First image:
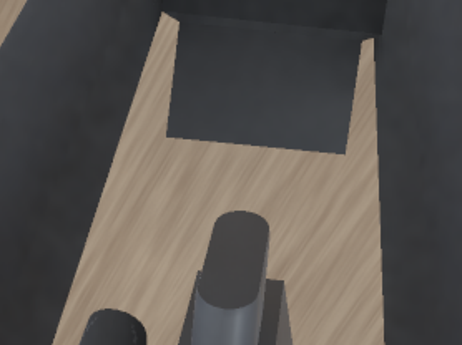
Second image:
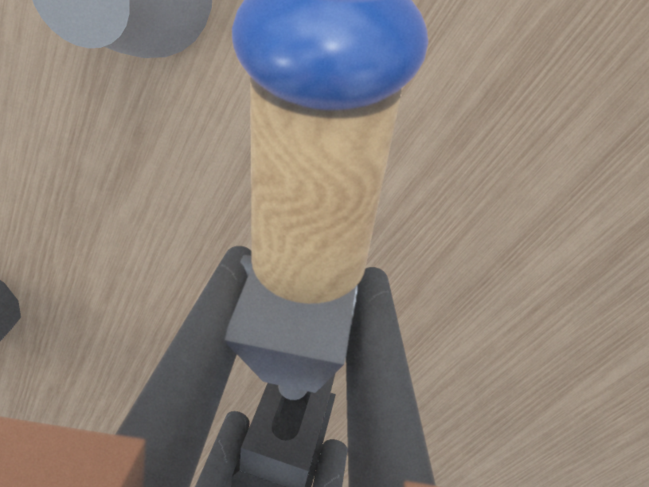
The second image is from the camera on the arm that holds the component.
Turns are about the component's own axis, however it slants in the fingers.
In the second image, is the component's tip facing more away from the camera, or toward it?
away
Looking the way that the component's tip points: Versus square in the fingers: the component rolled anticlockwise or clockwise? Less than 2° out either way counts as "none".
clockwise
